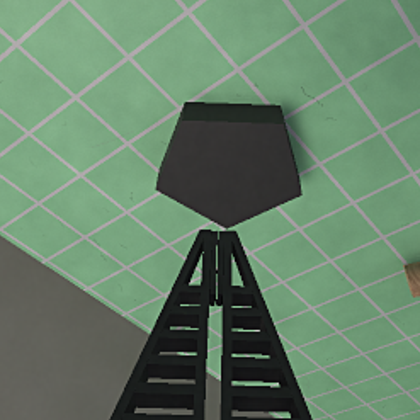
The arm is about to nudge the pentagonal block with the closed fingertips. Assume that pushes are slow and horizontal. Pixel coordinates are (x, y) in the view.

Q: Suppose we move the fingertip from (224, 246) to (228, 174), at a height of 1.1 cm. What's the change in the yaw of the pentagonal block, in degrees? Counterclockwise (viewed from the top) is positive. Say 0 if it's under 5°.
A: 0
